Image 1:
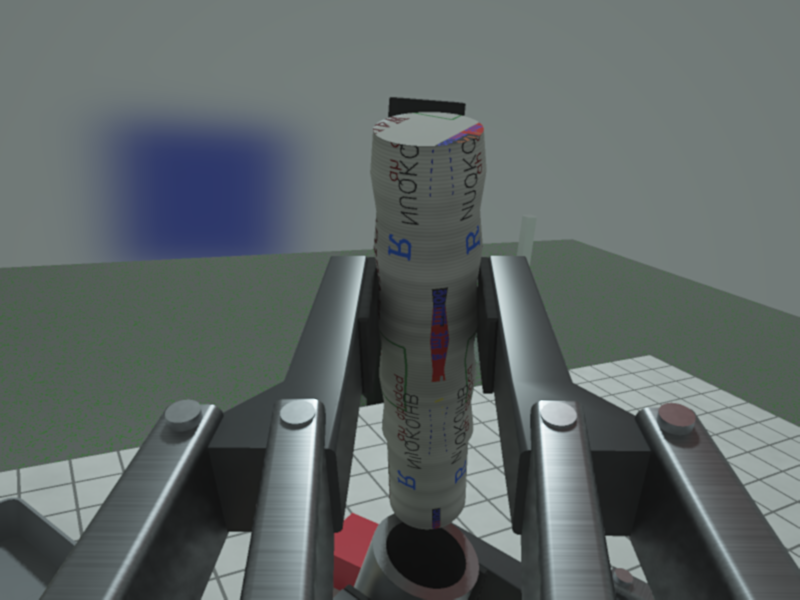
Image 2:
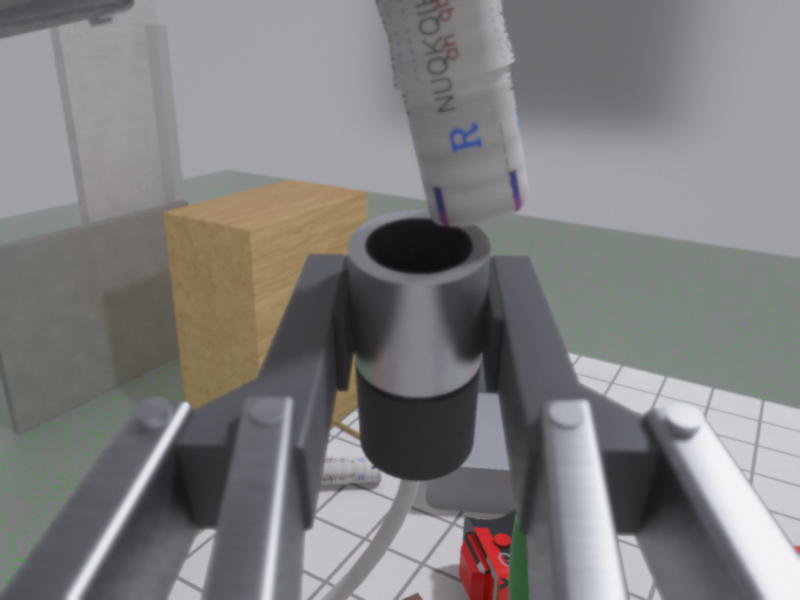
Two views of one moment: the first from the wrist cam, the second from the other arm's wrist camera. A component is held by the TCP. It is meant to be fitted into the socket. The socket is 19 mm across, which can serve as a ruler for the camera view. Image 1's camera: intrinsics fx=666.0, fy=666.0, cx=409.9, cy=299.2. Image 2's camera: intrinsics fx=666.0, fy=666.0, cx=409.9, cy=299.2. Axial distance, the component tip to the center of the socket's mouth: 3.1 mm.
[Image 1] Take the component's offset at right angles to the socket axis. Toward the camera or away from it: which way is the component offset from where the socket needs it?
Away

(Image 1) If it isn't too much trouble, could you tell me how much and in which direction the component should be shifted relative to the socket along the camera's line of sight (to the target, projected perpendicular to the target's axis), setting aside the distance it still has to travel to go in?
12.6 mm toward the camera
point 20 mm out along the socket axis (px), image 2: (420, 135)
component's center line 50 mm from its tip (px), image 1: (427, 327)

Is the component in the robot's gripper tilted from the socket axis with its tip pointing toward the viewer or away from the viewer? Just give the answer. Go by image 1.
away
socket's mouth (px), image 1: (426, 552)
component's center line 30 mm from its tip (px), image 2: (446, 35)

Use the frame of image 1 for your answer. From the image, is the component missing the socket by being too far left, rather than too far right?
Yes

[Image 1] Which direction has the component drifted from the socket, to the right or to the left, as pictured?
It has drifted to the left.
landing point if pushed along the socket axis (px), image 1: (423, 508)

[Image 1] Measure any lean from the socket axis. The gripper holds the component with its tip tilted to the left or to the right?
The tip is tilted to the right.

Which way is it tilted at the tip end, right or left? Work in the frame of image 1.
right
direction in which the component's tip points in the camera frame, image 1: [0.01, 0.85, 0.52]
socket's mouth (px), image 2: (419, 244)
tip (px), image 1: (427, 499)
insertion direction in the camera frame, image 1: [-0.29, 0.85, 0.43]
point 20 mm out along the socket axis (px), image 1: (454, 487)
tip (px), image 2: (479, 208)
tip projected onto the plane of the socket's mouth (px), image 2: (478, 223)

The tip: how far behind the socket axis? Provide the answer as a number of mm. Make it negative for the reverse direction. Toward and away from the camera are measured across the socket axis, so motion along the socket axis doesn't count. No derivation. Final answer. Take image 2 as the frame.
8.1

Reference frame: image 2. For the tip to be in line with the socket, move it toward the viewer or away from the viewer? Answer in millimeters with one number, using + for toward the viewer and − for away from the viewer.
8.1

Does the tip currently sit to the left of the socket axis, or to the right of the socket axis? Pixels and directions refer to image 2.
right

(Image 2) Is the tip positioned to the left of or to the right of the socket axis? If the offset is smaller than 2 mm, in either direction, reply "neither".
right

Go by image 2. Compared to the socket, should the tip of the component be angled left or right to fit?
Left.

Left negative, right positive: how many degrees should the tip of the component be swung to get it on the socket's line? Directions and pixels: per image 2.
-14°
